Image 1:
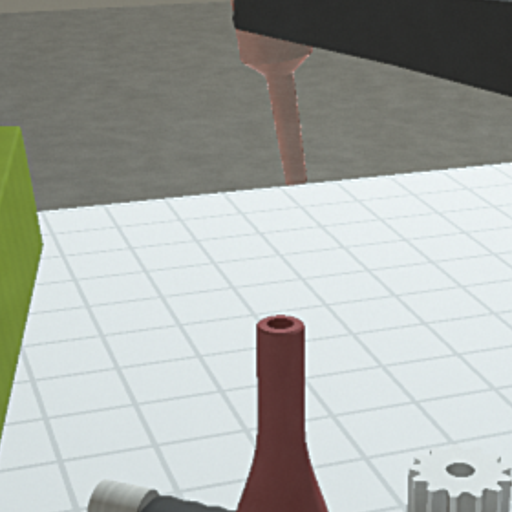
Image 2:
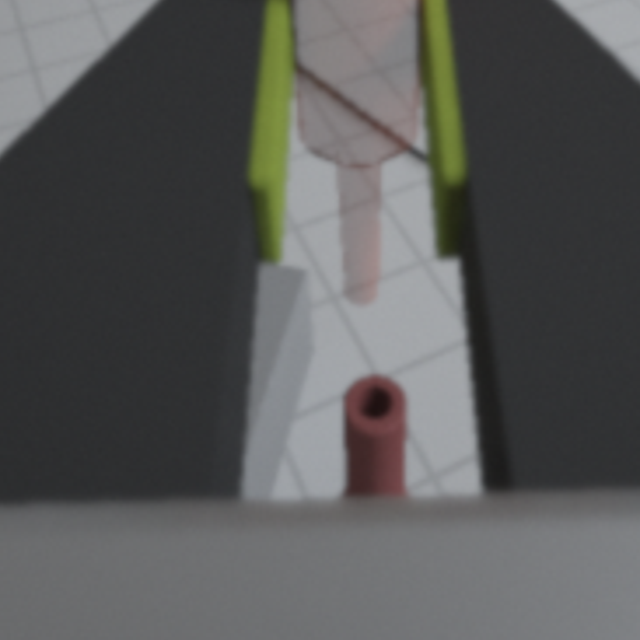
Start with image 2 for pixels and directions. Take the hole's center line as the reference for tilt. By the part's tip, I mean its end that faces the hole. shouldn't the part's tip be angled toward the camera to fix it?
no
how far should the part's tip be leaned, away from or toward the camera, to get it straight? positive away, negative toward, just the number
+8°
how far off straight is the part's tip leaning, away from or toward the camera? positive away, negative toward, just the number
-8°
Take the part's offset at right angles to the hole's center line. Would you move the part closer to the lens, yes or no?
No
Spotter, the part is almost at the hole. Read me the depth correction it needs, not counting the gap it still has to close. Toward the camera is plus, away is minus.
-3 mm
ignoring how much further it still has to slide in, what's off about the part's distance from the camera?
it's too close
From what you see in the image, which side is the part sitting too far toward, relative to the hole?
The left
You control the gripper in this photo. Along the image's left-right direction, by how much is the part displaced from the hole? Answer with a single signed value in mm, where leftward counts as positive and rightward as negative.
+1 mm
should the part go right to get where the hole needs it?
yes
